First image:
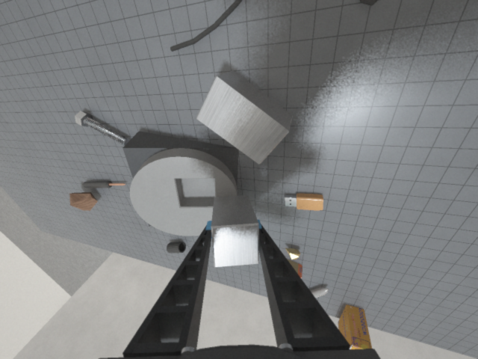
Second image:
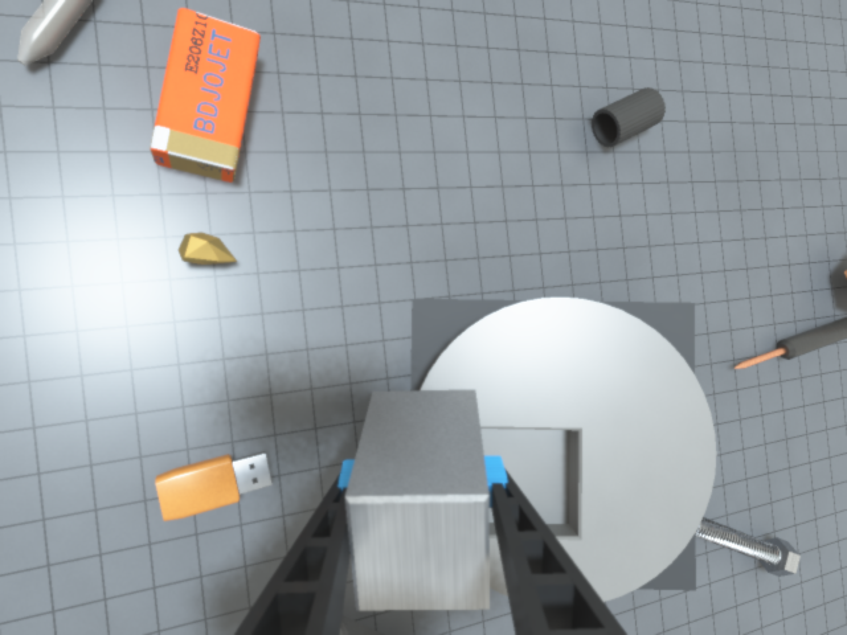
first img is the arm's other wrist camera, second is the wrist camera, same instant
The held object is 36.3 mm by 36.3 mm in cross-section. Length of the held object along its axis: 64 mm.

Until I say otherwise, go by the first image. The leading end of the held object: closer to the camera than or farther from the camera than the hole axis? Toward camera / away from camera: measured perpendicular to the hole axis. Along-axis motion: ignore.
farther

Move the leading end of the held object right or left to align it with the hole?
left

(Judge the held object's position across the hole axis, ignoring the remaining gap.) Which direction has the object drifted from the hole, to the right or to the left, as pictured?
It has drifted to the right.

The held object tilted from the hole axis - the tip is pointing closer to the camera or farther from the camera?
farther

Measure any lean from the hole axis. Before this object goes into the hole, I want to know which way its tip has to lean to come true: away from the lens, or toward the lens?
Toward the lens

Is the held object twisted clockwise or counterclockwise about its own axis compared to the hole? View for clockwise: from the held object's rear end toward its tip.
counterclockwise

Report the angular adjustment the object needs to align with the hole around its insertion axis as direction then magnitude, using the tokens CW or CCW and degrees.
CW 3
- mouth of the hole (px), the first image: (196, 193)
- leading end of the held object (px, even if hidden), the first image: (231, 211)
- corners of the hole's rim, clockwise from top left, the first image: (175, 179), (214, 178), (215, 207), (180, 207)
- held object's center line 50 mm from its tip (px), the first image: (234, 236)
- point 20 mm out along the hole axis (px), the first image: (194, 207)
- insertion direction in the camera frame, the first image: [-0.05, -0.57, 0.82]
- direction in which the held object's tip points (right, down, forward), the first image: [-0.06, -0.24, 0.97]
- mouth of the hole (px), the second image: (526, 482)
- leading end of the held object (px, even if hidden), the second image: (426, 434)
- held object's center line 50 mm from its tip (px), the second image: (421, 523)
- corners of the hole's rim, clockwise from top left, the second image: (474, 428), (579, 430), (579, 537), (472, 535)
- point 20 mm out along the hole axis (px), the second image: (535, 497)
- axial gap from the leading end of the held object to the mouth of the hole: 8.1 mm
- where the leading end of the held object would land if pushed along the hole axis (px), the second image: (426, 431)
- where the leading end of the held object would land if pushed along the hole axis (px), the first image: (231, 206)
